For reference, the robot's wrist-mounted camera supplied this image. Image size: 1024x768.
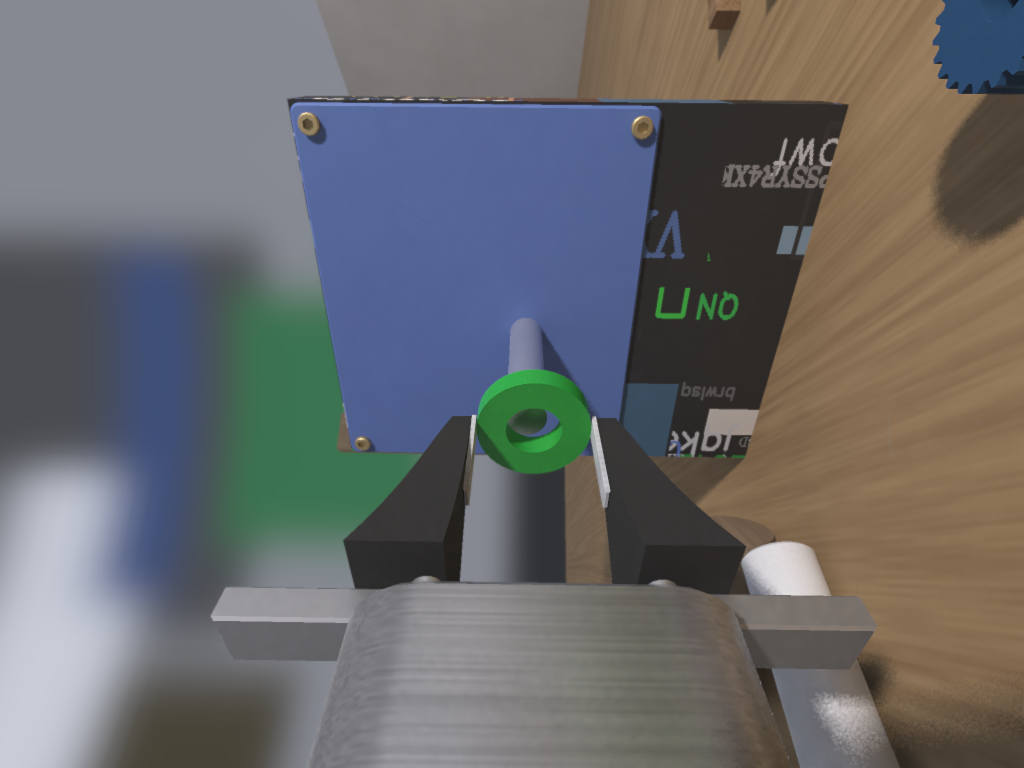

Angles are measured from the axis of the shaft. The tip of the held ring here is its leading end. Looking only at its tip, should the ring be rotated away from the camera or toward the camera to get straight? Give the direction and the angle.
Away from the camera, 3°
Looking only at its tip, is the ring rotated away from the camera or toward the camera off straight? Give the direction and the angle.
Toward the camera, 3°
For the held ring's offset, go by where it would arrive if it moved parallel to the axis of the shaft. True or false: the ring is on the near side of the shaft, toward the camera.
True
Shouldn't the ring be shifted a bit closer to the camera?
No
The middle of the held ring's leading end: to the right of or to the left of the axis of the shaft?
right
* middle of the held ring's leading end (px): (533, 415)
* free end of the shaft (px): (526, 418)
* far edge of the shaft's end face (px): (527, 434)
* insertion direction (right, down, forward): [0.02, -0.51, 0.86]
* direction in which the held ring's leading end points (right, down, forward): [0.01, -0.55, 0.83]
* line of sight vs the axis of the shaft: 35°
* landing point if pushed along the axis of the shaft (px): (532, 402)
